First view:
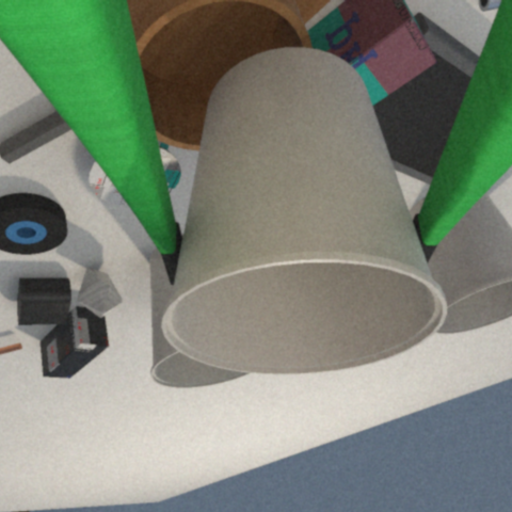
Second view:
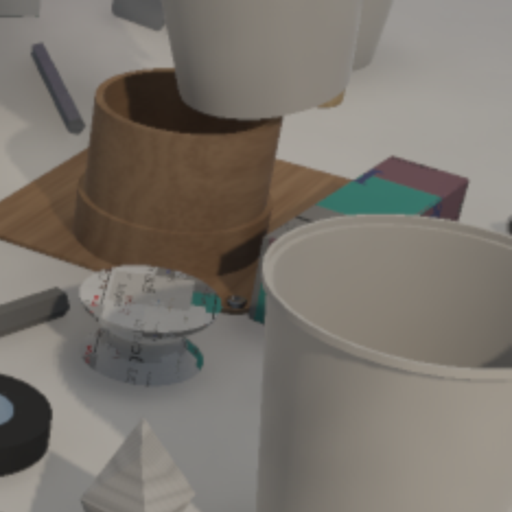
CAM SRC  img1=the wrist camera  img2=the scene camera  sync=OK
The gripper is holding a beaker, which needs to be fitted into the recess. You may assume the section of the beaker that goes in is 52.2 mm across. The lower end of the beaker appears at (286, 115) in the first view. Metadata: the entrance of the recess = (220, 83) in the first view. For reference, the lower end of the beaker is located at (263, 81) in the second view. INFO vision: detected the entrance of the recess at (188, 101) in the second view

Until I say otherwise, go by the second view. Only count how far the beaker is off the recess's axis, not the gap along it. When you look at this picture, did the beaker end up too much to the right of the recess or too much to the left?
right
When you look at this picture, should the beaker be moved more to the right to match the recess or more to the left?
left
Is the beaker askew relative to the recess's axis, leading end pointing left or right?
right
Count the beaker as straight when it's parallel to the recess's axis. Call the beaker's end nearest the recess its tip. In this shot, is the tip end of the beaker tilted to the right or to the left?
It's tilted to the right.
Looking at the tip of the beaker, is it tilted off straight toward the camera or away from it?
Away
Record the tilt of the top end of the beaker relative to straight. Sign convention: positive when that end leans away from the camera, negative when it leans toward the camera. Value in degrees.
-5°
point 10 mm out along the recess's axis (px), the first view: (227, 106)
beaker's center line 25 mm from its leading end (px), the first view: (290, 177)
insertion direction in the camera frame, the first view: [-0.22, -0.89, 0.40]
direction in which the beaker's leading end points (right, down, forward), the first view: [-0.01, -0.91, 0.41]
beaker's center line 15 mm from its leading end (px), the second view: (263, 36)
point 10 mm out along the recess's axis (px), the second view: (193, 71)
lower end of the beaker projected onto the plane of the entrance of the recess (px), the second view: (258, 109)
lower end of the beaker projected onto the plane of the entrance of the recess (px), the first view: (279, 95)
